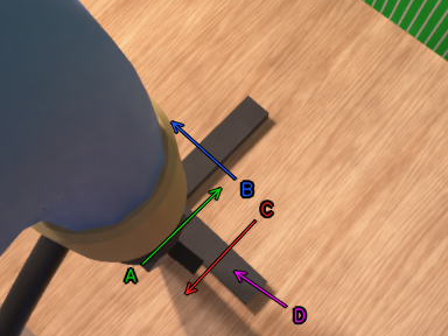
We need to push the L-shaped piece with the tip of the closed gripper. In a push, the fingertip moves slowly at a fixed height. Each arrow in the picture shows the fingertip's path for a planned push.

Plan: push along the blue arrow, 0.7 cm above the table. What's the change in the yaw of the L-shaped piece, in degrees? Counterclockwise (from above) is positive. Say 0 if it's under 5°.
25
